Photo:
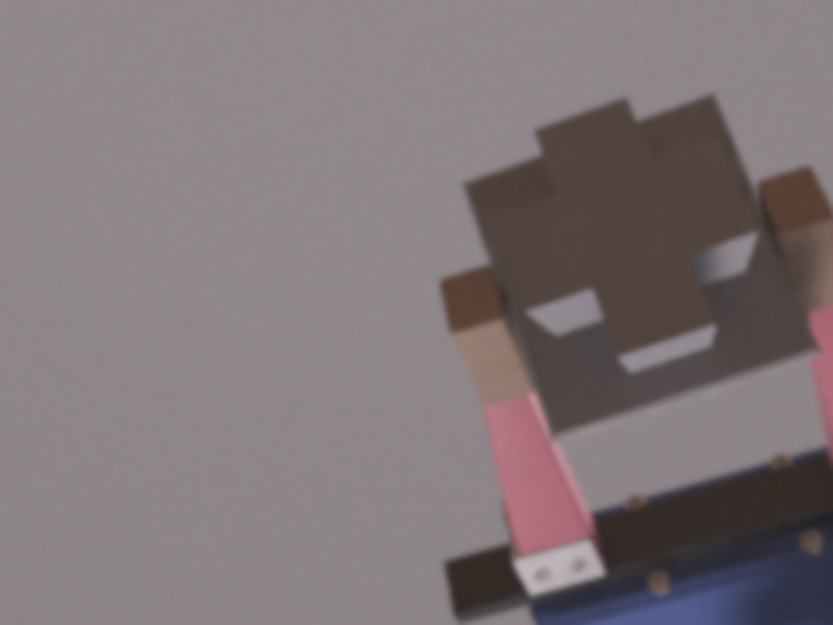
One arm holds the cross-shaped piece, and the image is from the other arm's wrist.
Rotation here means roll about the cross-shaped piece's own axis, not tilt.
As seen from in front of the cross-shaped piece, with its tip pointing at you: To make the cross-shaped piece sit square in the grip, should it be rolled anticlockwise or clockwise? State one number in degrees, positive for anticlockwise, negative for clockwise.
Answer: -2.1

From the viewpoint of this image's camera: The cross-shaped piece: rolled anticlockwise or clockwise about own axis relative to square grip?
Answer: anticlockwise
